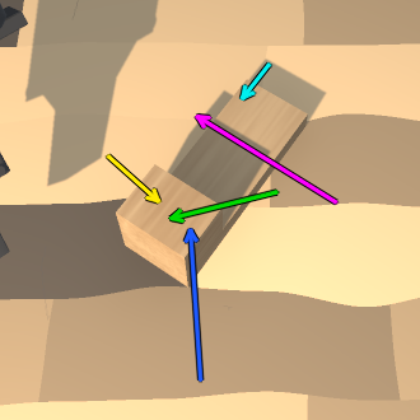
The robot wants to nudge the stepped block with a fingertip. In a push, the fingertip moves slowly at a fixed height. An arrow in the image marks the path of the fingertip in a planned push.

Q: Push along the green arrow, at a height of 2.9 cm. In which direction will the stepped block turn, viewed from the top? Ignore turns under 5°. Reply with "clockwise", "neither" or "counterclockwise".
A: clockwise
